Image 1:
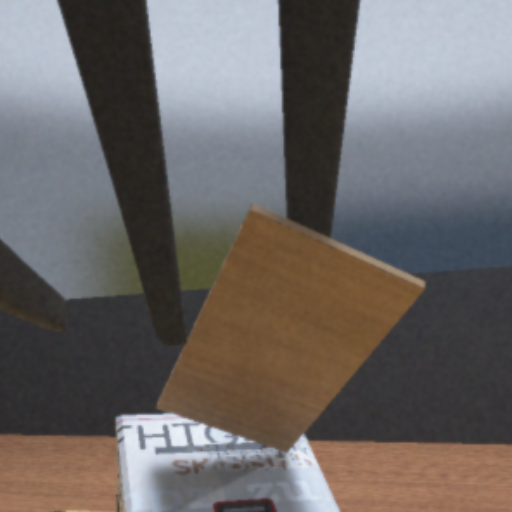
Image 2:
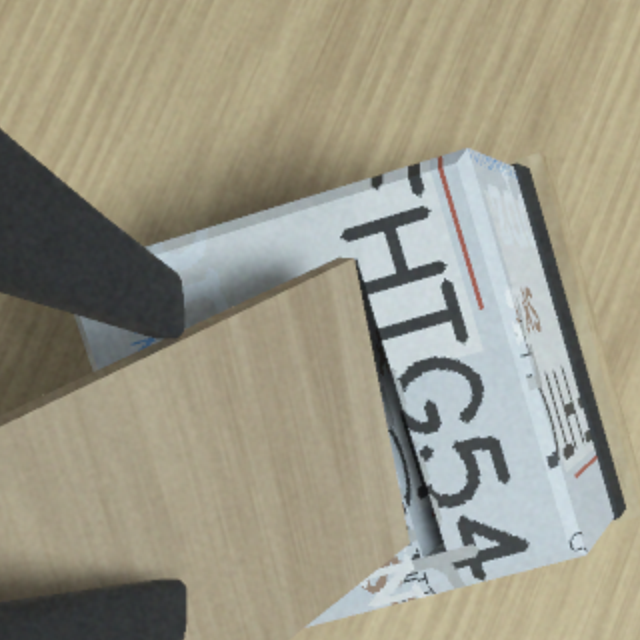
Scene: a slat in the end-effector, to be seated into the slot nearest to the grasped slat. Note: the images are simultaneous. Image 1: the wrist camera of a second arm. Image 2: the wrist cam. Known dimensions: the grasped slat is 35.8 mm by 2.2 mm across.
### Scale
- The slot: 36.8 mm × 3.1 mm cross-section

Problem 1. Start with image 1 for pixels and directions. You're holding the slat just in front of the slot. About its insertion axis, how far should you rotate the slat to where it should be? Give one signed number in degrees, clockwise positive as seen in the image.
-15°
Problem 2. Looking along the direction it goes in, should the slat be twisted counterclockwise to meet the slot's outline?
Yes.
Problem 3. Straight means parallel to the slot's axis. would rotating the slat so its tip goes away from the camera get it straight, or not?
no
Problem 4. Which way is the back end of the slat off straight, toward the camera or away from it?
Toward the camera, by 22°.
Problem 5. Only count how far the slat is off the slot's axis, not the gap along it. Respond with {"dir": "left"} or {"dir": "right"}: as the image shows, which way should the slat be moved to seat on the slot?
{"dir": "right"}
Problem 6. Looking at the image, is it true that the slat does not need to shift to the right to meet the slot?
No
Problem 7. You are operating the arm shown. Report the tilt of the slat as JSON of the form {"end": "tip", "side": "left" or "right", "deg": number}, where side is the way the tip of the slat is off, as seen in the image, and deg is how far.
{"end": "tip", "side": "left", "deg": 16}
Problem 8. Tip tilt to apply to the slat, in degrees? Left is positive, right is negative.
-16°
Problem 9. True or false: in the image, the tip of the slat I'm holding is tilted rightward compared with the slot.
False
